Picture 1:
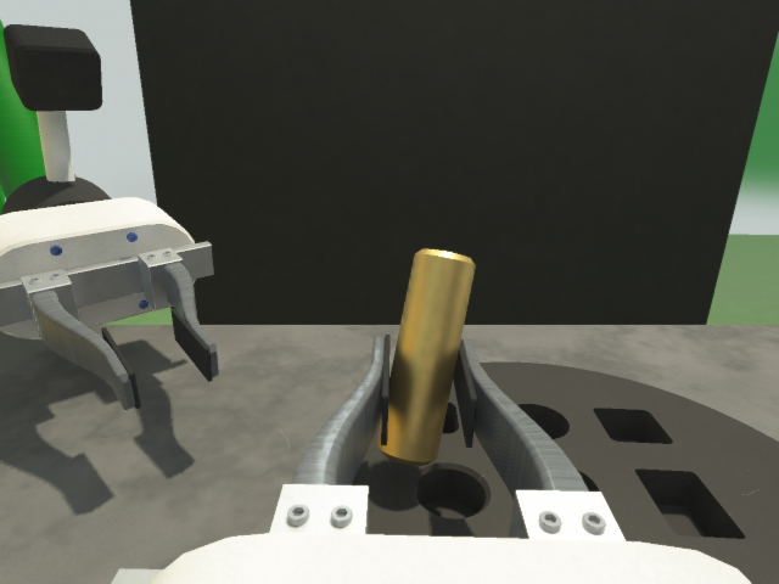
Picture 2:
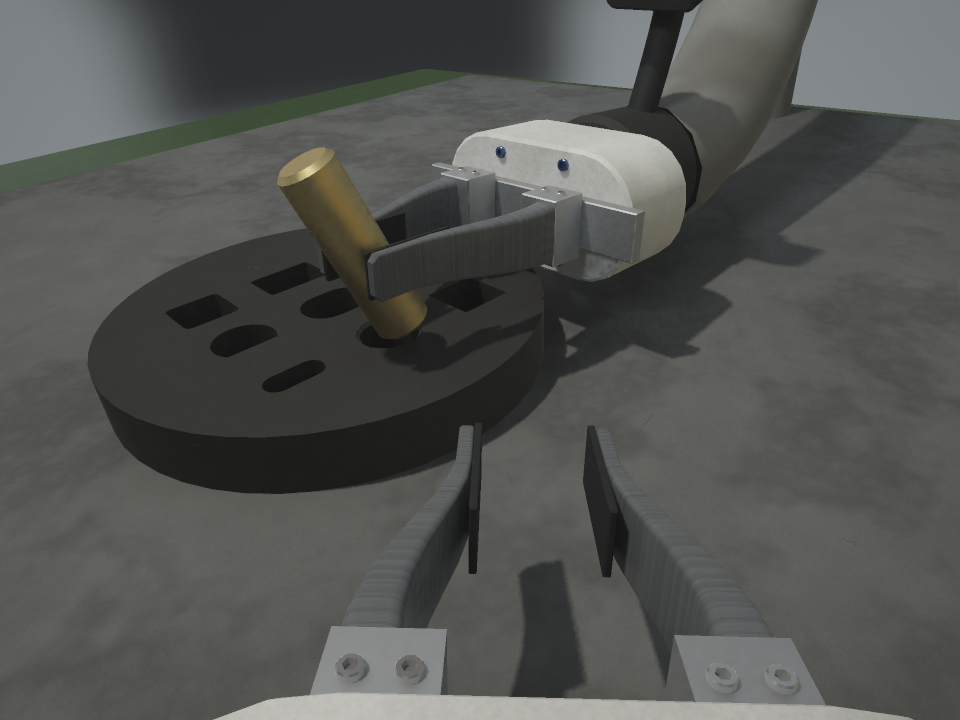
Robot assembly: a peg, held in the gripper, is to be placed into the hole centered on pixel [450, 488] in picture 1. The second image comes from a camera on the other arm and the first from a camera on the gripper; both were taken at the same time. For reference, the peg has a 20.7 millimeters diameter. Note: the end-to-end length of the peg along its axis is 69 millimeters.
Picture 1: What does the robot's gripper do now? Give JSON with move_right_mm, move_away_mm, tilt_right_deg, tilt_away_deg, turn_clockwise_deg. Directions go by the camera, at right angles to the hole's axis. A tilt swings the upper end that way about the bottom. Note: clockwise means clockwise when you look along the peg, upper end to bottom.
{"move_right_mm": 15.6, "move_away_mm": -1.8, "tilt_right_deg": -8, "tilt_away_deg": -20, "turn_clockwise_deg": 0}
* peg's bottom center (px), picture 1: (405, 455)
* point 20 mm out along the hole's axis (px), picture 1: (454, 437)
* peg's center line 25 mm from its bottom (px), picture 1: (420, 382)
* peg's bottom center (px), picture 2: (404, 323)
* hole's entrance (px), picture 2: (389, 331)
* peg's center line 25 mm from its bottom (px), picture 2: (371, 271)
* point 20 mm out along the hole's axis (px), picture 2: (382, 285)
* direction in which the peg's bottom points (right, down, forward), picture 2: [0.39, 0.70, 0.59]
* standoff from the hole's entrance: 1.0 cm
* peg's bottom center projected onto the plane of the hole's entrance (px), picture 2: (407, 346)
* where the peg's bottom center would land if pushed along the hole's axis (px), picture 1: (404, 480)

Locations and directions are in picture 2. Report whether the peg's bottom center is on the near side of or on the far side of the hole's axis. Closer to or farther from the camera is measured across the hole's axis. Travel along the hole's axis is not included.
near side

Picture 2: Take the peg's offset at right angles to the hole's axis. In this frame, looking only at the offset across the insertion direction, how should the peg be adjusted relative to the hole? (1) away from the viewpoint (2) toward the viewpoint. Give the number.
1
